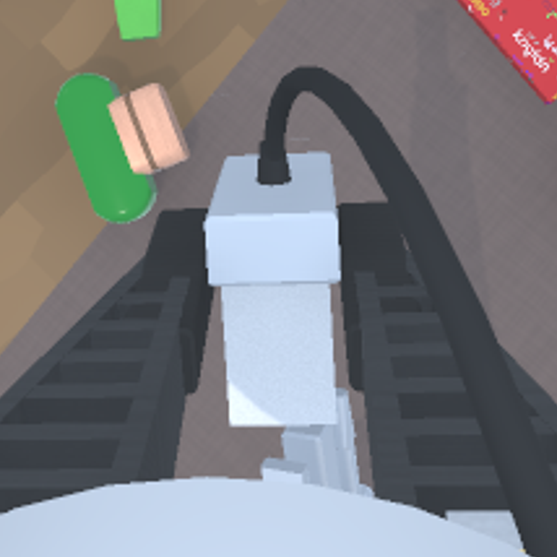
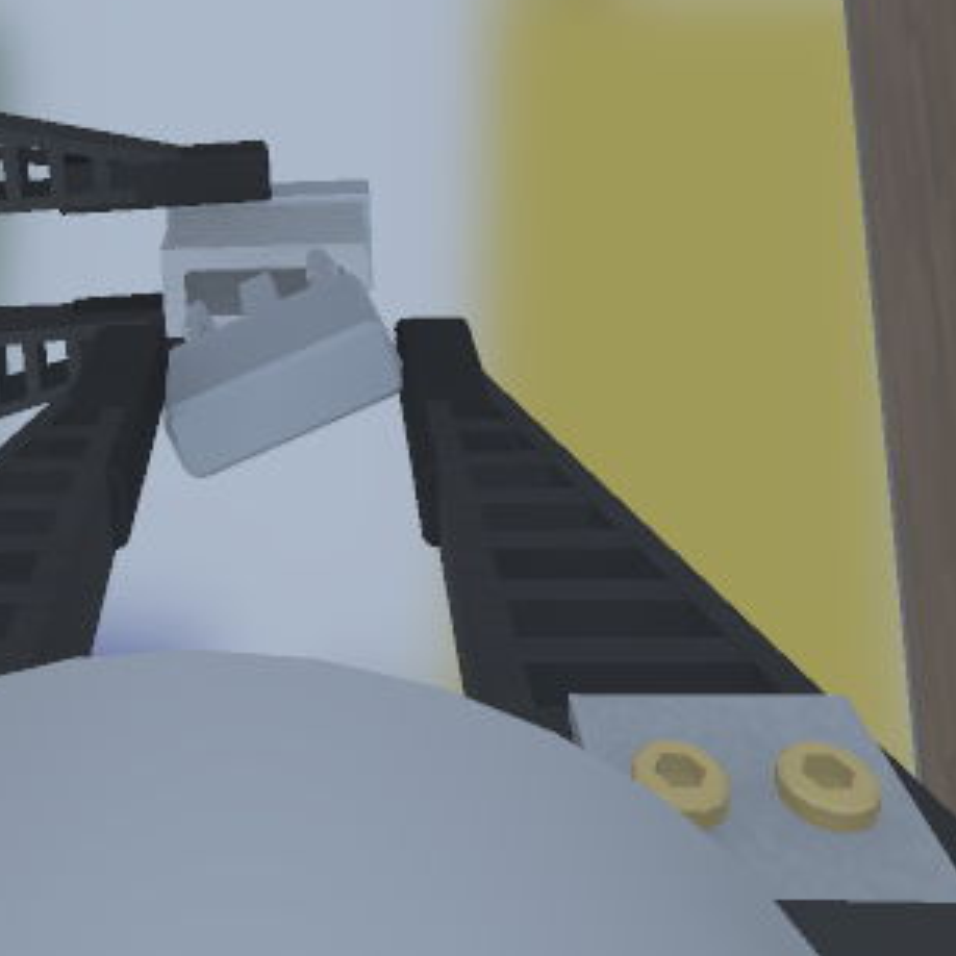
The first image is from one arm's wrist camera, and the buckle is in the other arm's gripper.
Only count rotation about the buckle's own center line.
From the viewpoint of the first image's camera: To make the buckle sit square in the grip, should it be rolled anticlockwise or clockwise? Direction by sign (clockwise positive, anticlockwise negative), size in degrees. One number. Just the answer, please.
-21
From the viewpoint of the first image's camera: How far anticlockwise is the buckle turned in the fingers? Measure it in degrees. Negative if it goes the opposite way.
-21
